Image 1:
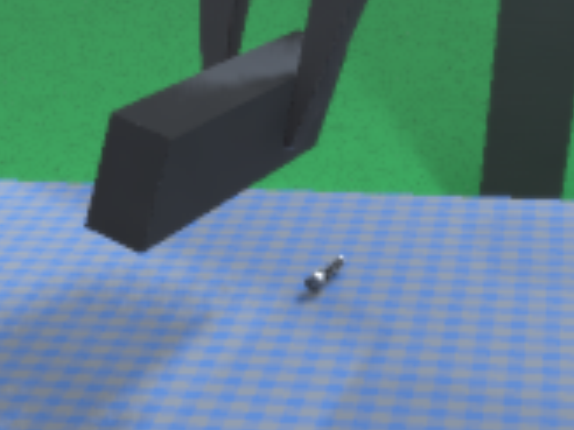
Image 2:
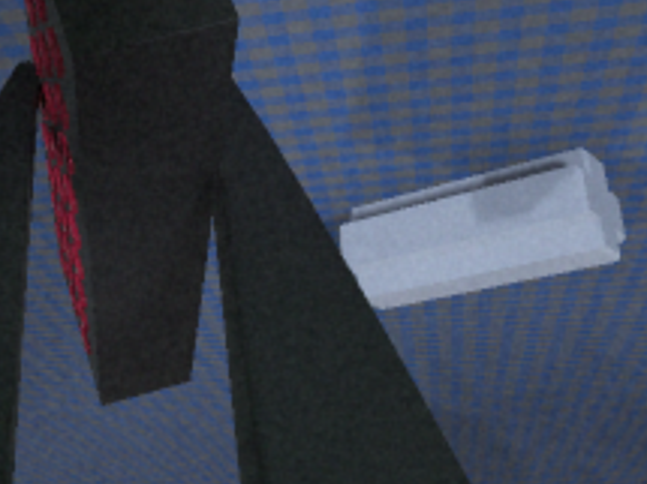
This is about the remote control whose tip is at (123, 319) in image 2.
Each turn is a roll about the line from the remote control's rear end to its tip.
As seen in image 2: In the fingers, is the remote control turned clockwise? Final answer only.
No

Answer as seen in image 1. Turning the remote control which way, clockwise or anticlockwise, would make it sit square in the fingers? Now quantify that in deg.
Anticlockwise, 16°

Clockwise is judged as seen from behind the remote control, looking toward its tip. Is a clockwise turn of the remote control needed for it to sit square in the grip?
Yes

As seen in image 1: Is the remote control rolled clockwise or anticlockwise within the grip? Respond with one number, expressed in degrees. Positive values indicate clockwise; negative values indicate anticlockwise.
16
